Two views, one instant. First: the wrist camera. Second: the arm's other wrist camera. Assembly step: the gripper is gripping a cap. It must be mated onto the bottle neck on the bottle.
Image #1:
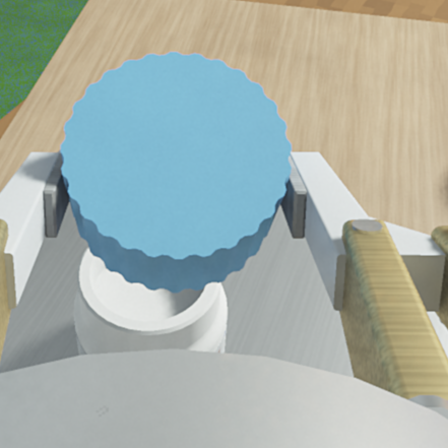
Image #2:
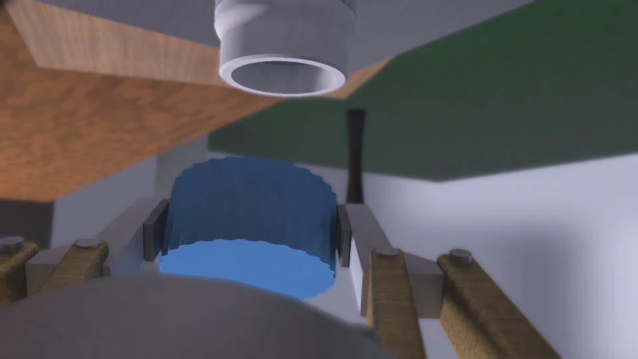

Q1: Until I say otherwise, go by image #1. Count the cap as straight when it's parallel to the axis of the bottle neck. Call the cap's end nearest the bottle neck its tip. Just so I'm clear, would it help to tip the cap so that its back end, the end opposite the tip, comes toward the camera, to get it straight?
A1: No
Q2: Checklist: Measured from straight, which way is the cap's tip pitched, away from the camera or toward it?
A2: The tip is pitched 21° away from the camera.
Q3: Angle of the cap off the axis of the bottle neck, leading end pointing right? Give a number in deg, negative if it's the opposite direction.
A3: -1
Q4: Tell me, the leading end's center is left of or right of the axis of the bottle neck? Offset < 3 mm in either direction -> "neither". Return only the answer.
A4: right
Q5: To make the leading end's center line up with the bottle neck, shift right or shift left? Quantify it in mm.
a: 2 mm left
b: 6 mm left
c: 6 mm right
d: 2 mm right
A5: b
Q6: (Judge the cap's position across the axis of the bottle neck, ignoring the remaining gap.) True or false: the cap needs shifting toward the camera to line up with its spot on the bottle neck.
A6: False
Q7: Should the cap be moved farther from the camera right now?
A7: Yes
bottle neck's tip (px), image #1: [148, 270]
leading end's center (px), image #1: [173, 192]
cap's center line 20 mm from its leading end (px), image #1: [175, 151]
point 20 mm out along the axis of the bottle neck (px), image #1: [147, 218]
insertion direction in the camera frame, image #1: [0.02, 0.77, 0.64]
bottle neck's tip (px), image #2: [283, 78]
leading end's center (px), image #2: [255, 199]
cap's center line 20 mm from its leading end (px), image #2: [248, 268]
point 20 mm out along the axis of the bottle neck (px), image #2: [281, 144]
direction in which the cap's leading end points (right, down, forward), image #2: [0.04, -0.86, 0.51]
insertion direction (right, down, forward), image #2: [0.03, -0.99, 0.16]
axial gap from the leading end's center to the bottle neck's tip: 37 mm
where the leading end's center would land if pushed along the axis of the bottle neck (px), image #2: [261, 69]
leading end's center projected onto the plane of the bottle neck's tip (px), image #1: [173, 295]
